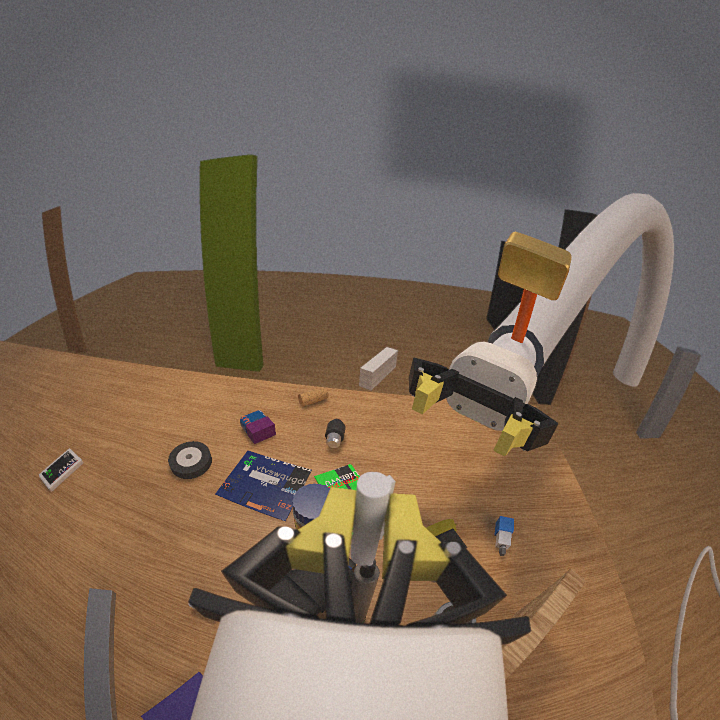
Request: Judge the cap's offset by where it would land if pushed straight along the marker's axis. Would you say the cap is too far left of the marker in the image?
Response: Yes
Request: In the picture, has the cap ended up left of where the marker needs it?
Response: Yes
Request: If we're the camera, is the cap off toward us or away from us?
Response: toward us
